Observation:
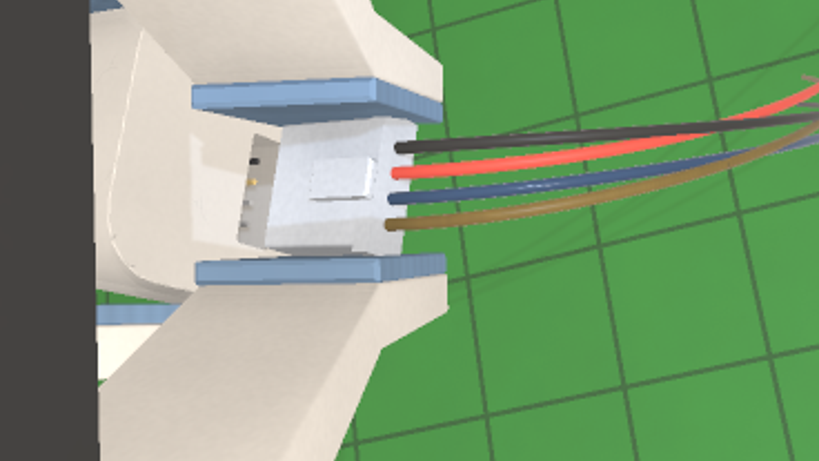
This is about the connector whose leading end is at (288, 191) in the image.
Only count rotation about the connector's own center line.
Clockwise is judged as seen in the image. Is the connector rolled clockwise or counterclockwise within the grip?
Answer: Clockwise
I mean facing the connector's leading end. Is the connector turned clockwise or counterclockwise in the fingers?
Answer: Counterclockwise
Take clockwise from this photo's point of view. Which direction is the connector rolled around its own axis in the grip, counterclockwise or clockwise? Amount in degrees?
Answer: 14° clockwise
